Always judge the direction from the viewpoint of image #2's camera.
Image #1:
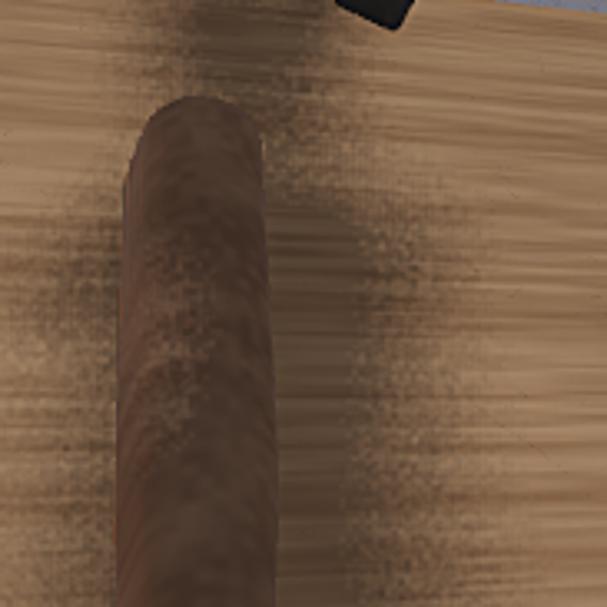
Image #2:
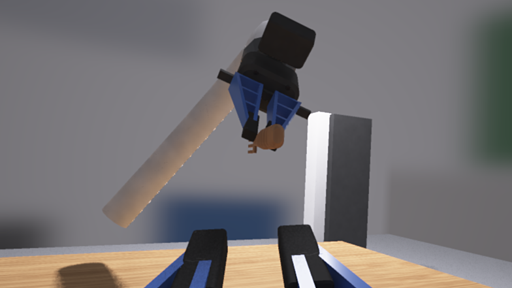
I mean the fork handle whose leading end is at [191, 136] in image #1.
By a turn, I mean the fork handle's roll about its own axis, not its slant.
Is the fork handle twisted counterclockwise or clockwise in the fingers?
counterclockwise
